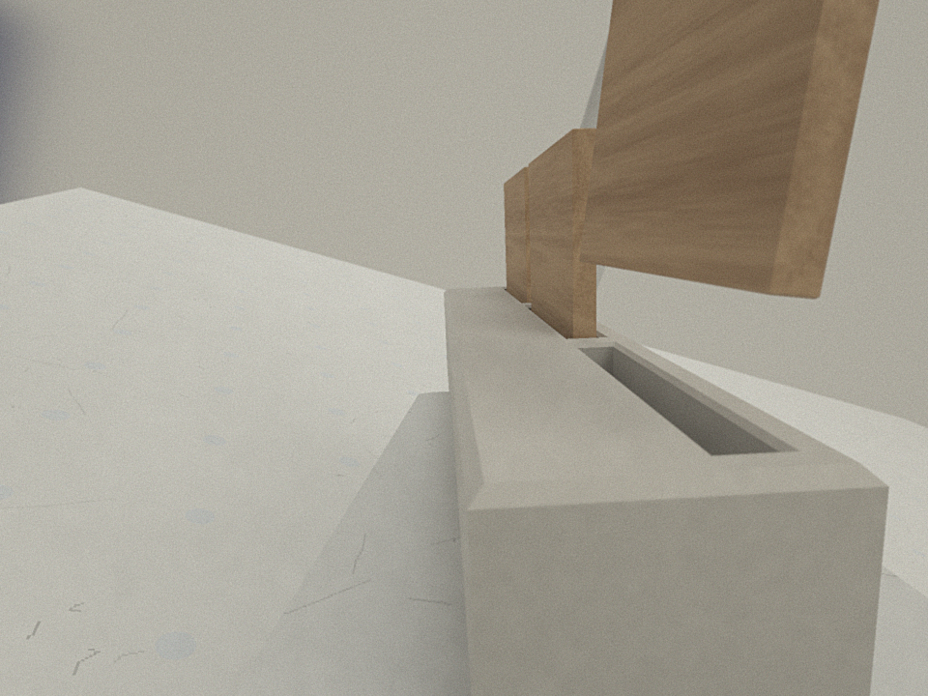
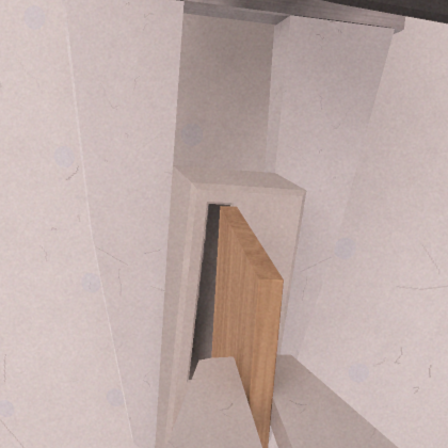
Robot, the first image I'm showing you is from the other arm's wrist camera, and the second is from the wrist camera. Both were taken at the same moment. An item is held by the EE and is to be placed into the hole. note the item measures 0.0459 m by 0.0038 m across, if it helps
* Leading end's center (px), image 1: [658, 274]
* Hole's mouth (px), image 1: [647, 379]
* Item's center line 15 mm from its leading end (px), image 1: [680, 127]
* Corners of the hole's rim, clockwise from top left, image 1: [576, 344], [612, 342], [787, 448], [716, 452]
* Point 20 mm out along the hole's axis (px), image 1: [649, 200]
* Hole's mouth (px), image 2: [209, 296]
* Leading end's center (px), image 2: [222, 301]
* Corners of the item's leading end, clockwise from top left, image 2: [220, 205], [236, 206], [224, 388], [209, 388]
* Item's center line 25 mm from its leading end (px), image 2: [236, 343]
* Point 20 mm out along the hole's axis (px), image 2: [228, 326]
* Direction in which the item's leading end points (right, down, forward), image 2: [-0.07, -0.35, 0.94]
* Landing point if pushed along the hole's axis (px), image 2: [210, 285]
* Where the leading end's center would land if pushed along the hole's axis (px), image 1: [656, 385]
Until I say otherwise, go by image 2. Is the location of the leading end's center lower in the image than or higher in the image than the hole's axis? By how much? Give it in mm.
3.1 mm higher
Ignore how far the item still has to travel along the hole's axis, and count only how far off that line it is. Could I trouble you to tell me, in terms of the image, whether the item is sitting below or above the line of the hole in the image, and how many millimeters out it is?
Above, 3.1 mm
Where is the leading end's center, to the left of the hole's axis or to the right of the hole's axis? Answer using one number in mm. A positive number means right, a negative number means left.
+0.4
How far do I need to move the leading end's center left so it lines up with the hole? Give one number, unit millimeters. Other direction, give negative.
+0.4
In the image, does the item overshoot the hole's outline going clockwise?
No.
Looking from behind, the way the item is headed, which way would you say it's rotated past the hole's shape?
Counterclockwise.
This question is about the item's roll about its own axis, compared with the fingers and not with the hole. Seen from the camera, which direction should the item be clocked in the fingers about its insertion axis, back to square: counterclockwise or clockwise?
counterclockwise
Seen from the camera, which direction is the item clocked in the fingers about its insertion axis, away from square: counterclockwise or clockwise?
clockwise
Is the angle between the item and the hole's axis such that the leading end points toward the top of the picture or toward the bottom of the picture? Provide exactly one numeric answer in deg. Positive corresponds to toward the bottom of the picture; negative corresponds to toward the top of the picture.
+1.0
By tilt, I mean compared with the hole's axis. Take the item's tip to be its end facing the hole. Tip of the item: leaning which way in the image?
Right
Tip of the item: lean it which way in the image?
Left
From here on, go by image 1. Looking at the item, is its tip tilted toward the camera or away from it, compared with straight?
toward
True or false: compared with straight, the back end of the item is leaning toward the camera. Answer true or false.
false
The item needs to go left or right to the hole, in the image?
Left
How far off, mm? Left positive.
-1.0 mm
